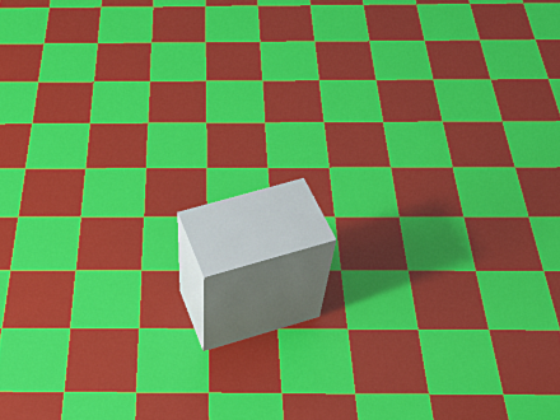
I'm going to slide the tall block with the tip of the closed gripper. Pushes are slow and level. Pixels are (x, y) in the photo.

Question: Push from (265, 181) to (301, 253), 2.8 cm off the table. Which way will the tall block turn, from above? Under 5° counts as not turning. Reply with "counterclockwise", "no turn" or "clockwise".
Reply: clockwise
